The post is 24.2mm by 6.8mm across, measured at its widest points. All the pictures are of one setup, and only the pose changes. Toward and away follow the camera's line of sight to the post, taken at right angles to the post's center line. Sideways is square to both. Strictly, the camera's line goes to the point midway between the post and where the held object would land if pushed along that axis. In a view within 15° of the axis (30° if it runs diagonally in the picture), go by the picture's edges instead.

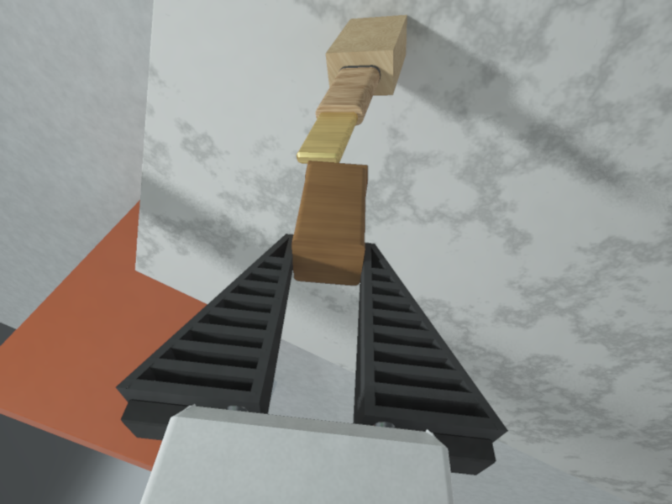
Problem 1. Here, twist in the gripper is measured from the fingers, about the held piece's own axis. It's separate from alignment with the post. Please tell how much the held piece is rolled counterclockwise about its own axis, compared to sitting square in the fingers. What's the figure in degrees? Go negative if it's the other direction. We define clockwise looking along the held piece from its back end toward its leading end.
2
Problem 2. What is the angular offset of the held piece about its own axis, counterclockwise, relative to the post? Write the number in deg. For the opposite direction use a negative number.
-9
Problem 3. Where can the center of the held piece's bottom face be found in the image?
(337, 172)
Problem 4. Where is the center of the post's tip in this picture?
(317, 160)
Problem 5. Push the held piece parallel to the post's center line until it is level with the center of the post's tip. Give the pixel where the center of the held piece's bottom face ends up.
(343, 157)

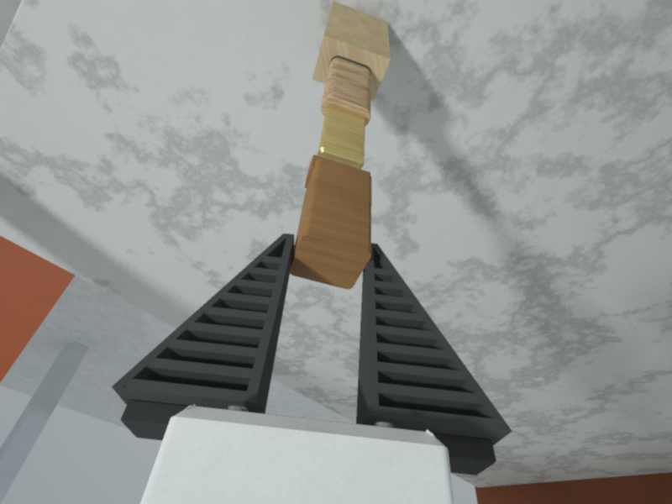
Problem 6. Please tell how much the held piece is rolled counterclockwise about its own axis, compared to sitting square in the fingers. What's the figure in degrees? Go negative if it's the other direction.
-13
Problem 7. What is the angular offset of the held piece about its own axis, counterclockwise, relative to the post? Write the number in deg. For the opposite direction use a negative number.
0
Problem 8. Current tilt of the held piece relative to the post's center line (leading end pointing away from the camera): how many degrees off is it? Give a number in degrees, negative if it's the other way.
0
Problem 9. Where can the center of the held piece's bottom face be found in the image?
(338, 172)
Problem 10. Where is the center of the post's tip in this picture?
(340, 160)
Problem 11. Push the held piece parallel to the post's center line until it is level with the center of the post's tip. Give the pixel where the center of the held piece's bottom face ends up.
(339, 160)
